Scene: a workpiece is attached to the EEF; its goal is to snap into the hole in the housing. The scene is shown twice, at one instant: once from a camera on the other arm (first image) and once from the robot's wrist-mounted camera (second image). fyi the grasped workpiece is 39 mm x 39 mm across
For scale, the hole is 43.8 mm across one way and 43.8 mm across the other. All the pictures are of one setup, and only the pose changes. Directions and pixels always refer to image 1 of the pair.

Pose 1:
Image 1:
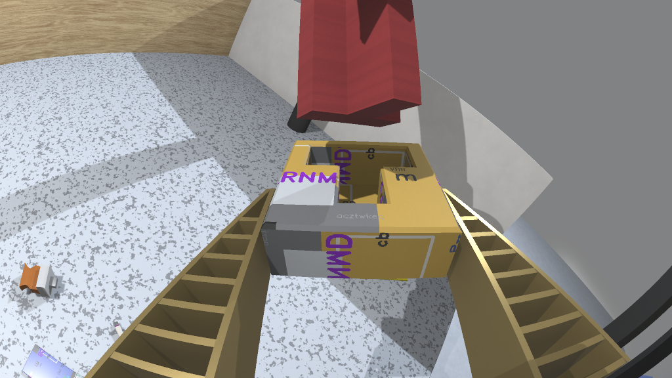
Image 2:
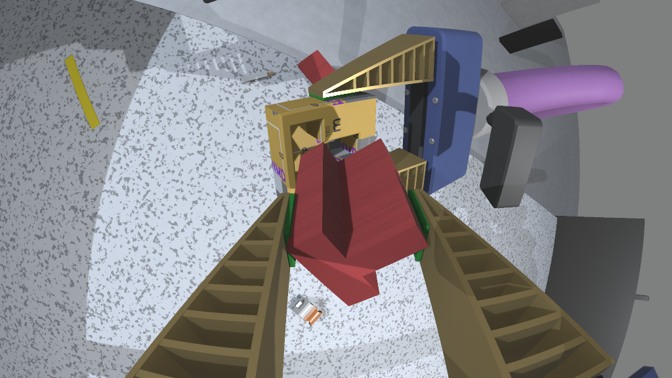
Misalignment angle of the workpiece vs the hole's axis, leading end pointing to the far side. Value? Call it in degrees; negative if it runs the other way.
-31
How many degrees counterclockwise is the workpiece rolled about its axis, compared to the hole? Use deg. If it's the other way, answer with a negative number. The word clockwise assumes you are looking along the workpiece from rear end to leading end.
31
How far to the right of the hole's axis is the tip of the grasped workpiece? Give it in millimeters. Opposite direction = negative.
2
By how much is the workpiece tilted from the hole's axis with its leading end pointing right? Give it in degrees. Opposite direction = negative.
4
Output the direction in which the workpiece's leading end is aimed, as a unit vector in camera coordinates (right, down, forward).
[0.00, 1.00, 0.04]

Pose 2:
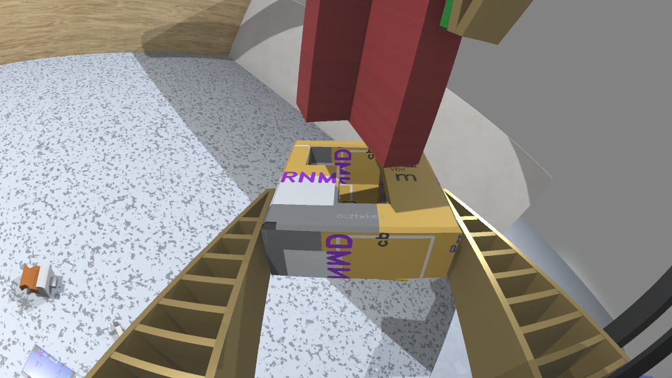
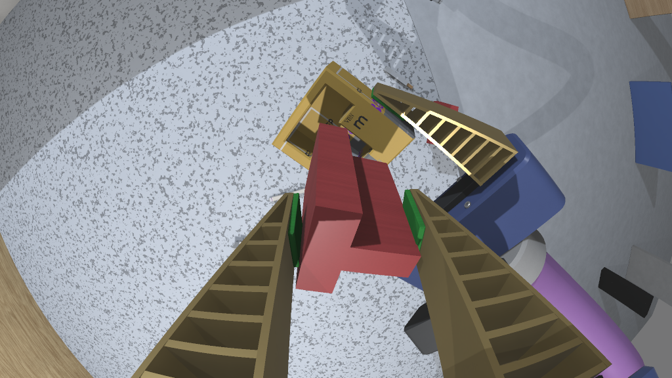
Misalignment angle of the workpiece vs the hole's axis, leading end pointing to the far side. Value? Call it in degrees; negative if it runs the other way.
8
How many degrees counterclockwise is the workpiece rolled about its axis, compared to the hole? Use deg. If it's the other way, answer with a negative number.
23
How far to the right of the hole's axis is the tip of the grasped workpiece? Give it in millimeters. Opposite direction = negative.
3
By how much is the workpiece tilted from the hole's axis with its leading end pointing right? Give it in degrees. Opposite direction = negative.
-9
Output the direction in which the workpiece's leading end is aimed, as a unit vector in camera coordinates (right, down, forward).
[-0.14, 0.73, 0.66]

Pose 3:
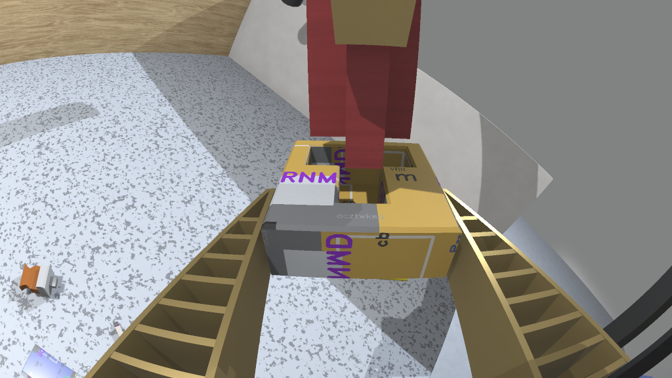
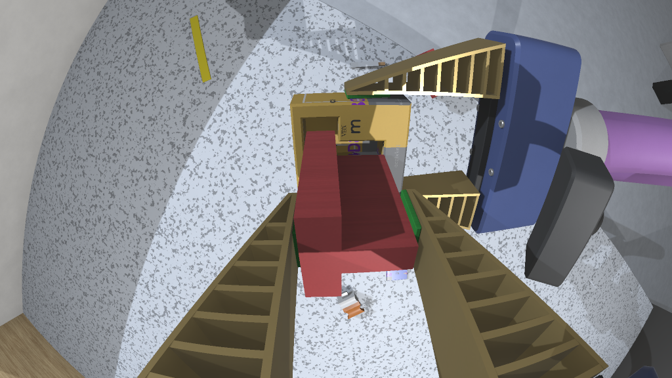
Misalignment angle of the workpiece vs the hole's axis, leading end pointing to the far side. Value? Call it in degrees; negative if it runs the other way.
0
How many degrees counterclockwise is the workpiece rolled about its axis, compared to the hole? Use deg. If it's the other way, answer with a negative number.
0
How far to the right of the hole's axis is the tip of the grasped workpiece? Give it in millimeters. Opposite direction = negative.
0
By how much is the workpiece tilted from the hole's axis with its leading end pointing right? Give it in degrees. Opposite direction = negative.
0
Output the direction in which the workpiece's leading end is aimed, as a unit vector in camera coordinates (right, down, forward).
[0.00, 0.84, 0.55]

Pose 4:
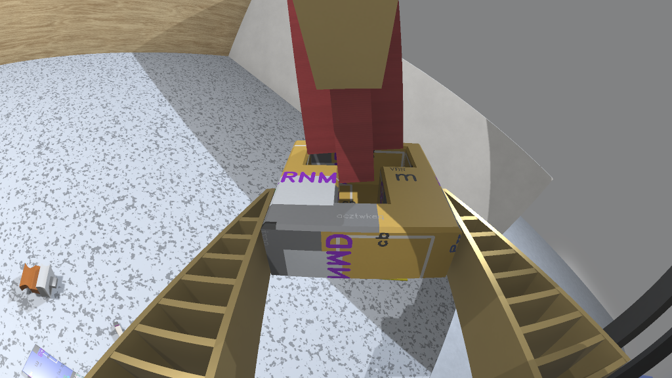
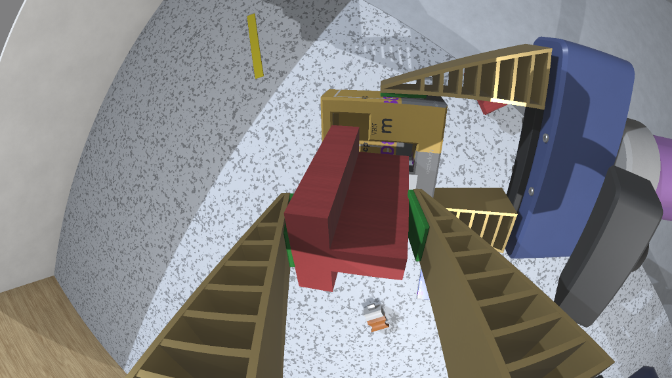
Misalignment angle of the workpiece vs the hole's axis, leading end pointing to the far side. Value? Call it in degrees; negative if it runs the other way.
-2
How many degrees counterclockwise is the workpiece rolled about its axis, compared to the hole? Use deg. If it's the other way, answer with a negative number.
0
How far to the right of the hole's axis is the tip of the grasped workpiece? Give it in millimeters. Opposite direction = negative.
-2
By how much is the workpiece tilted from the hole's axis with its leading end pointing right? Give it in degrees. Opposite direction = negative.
5
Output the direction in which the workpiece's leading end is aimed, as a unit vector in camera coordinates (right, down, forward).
[0.09, 0.85, 0.52]

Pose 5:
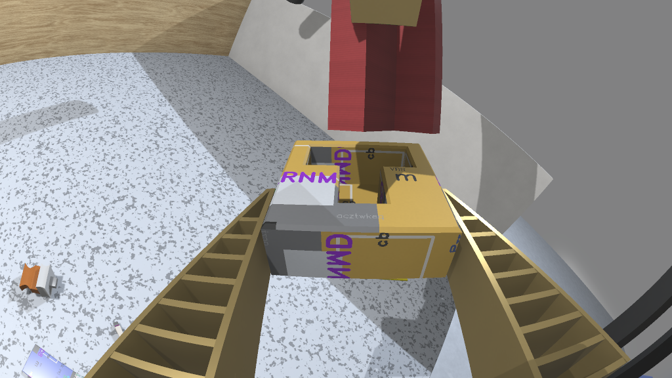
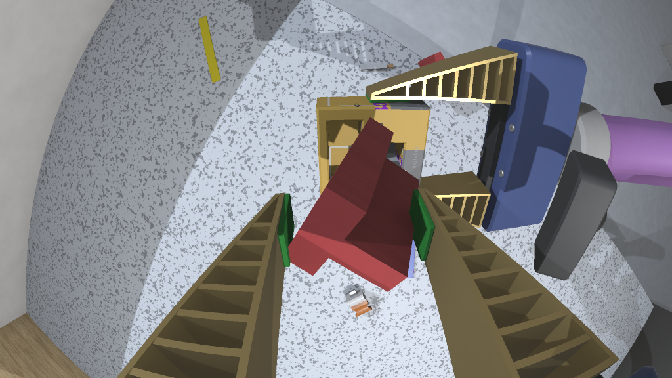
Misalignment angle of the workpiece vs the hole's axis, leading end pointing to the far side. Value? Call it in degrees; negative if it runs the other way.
-19
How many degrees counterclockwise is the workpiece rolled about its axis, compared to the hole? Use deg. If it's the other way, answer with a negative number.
-29
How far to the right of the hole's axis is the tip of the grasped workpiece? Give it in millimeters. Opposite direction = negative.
4
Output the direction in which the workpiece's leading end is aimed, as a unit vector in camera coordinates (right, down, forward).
[-0.03, 0.97, 0.25]

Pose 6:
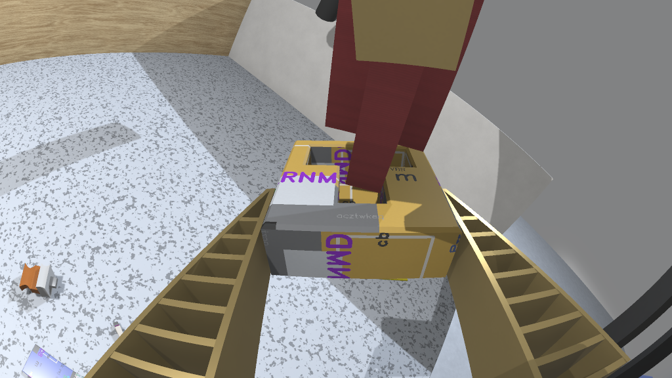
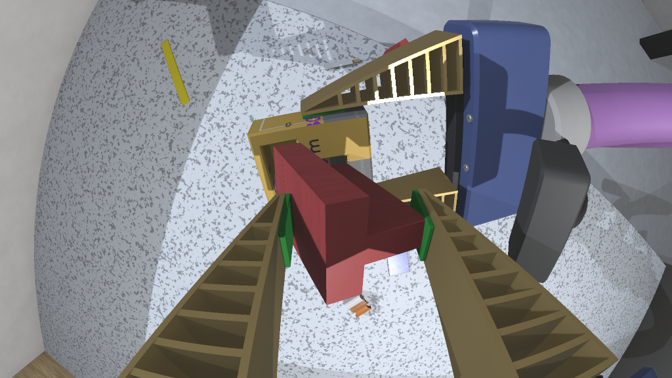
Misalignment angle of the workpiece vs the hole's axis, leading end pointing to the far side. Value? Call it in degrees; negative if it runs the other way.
19
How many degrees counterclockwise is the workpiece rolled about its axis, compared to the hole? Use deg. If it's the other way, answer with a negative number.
-11
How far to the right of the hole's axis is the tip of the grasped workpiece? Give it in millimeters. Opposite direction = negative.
4
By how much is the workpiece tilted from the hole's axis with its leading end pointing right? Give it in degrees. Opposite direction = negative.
-8
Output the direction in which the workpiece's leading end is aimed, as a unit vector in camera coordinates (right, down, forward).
[-0.10, 0.60, 0.80]
